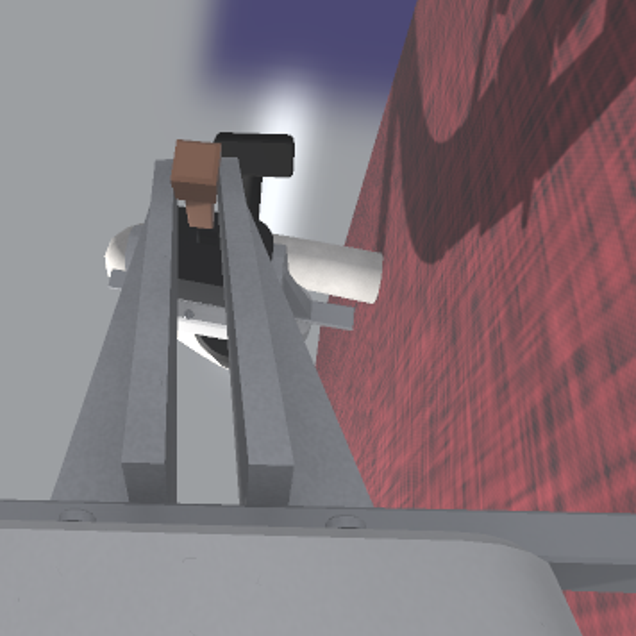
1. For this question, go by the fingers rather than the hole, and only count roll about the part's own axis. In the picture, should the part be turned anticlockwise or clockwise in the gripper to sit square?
anticlockwise
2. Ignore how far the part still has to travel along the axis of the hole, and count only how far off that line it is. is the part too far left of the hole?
yes
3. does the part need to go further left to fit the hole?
no
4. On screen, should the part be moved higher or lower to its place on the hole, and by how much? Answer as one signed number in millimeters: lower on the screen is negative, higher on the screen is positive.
+2.8 mm
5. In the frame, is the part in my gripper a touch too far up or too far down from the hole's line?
down
